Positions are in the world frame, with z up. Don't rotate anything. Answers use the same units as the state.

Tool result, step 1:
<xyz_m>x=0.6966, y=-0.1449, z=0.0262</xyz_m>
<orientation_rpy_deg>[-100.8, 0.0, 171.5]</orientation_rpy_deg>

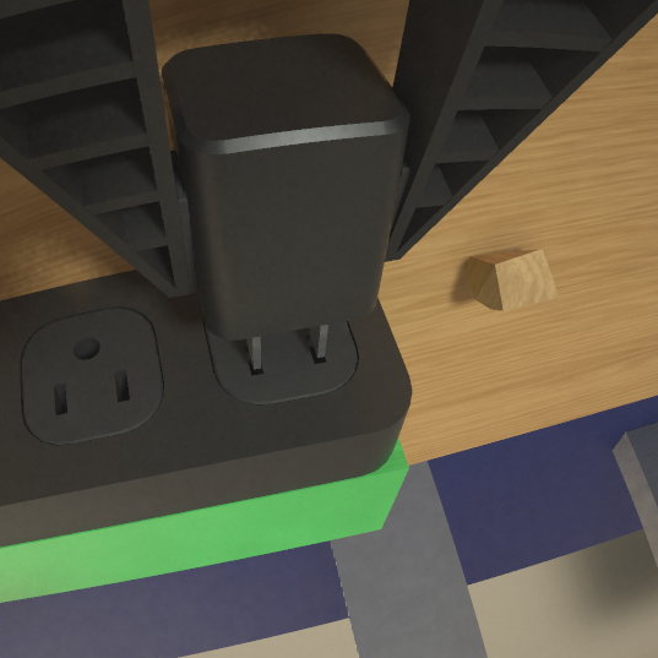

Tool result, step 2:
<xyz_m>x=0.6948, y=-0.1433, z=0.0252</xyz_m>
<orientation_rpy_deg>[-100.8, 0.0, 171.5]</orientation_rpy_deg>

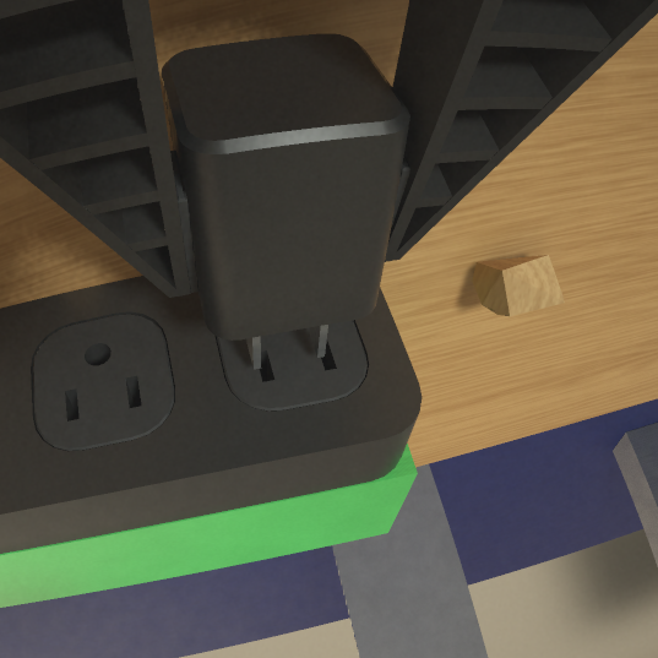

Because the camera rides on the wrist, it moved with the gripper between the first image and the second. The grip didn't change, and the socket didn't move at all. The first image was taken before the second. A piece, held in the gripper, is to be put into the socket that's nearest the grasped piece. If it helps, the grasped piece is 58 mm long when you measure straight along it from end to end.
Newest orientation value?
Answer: [-100.8, 0.0, 171.5]
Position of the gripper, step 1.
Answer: x=0.6966, y=-0.1449, z=0.0262
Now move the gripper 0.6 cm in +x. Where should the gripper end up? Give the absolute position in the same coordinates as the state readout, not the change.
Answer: x=0.7008, y=-0.1433, z=0.0252
